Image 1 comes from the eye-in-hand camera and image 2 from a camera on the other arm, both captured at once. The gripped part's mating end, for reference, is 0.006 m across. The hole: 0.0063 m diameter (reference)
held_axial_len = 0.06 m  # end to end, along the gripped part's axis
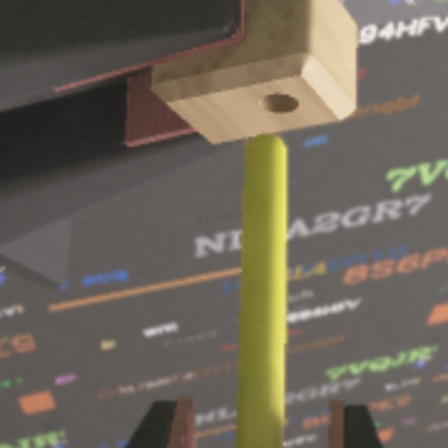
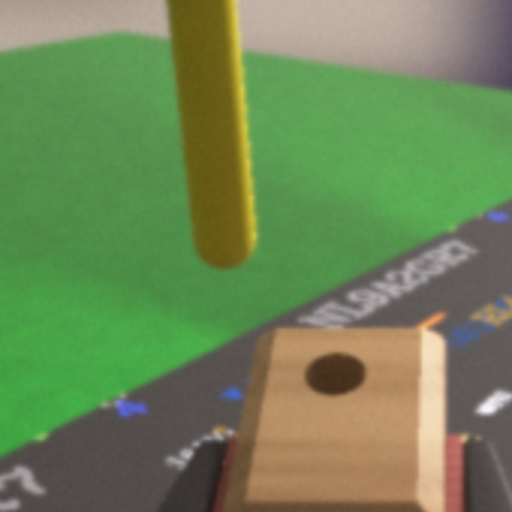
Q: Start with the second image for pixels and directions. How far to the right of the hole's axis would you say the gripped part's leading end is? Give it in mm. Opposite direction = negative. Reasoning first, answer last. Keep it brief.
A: Tip at (226, 263), hole at (335, 373)
Gap along the axis ≈ 11.4 mm
Pushed straight in, it lands at (236, 351)
Its miss has a component of 96.0 px left
Scale that way ≈ 9.89 px/mm
Offset = 96.0 / 9.89 = 9.7 mm
Final answer: -9.7
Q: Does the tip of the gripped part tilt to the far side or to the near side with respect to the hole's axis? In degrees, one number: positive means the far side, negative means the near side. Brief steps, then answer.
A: Tip at (226, 263)
20 mm back along its center line: (209, 83)
If it were straight, that would be at (206, 86)
The difference has a component of 2.1 px to the far side
At about 5.31 px/mm, that's 2.1 / 5.31 = 0.4 mm
Its rear end leans asin(0.4 / 20) = 1° that way, so its tip points to the near side
Final answer: -1
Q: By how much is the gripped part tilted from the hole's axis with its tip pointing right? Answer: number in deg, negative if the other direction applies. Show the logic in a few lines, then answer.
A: Tip at (226, 263)
20 mm back along its center line: (209, 83)
If it were straight, that would be at (206, 86)
The difference has a component of 3.1 px right
At about 11.23 px/mm, that's 3.1 / 11.23 = 0.3 mm
Its rear end leans asin(0.3 / 20) = 1° that way, so its tip points left
Final answer: -1
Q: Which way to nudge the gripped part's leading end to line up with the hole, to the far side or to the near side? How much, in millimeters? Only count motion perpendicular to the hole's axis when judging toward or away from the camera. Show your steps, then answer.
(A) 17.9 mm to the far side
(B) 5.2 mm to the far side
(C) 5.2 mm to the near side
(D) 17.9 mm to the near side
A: The second image: tip at (226, 263), hole at (335, 373)
The first image: tip at (265, 135), hole at (279, 103)
Let g be the gap along the axis, d the offset away from the second image's camera, and s the offset to the right in the second image
s ≈ -9.7 mm
In the second image it looks 11.6 mm out along the axis: 0.74 g + 0.67 d + 0.03 s = 11.6
In the first image it looks 4.7 mm out along the axis: 0.88 g - 0.29 d + 0.39 s = 4.7
Solving: g = 11.4 mm, d = 5.2 mm
Final answer: C
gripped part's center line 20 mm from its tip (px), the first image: (263, 266)
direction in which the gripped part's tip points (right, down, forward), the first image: [-0.01, -0.91, 0.41]
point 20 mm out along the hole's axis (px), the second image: (325, 211)
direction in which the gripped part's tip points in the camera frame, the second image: [-0.01, 0.87, 0.50]
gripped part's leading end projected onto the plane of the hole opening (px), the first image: (269, 67)
